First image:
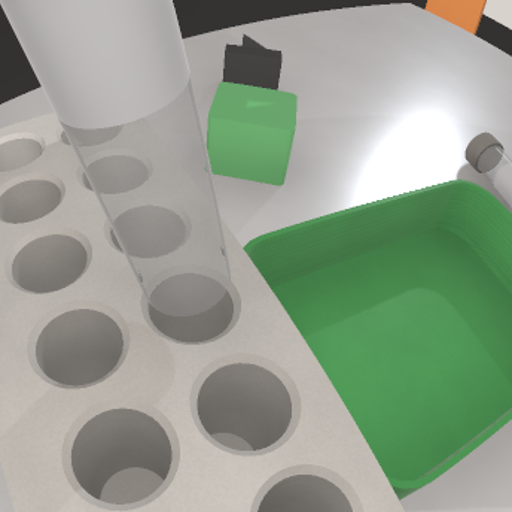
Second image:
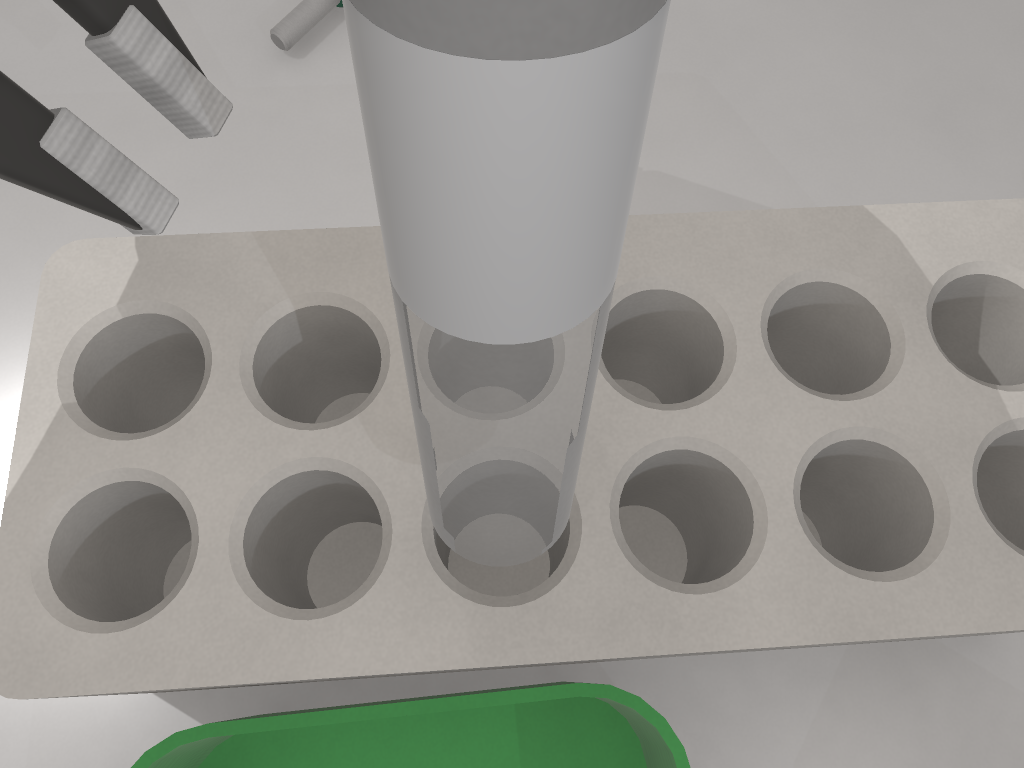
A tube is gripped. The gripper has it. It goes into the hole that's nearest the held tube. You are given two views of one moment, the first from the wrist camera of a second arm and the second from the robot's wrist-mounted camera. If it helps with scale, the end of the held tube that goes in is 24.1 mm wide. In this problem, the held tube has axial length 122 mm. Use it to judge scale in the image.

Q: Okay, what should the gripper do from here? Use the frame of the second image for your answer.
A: Tilt the tube's top 13° toward the bottom of the picture, pivoting on its tip. Move the tube 1.9 mm toward the bottom of the picture. Then guide it straight in.
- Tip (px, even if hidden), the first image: (186, 279)
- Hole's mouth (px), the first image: (191, 301)
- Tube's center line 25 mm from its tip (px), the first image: (166, 217)
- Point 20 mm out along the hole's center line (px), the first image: (194, 254)
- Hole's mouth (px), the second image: (501, 524)
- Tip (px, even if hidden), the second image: (500, 500)
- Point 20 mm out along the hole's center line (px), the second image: (503, 500)
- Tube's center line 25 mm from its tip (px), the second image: (500, 424)
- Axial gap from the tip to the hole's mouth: 11.4 mm
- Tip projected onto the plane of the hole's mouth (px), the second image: (499, 513)
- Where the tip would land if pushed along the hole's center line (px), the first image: (185, 304)
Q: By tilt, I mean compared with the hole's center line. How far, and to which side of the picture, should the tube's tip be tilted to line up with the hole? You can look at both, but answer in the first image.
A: 12° to the left
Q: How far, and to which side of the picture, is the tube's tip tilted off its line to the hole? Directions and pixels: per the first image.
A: 12° to the right
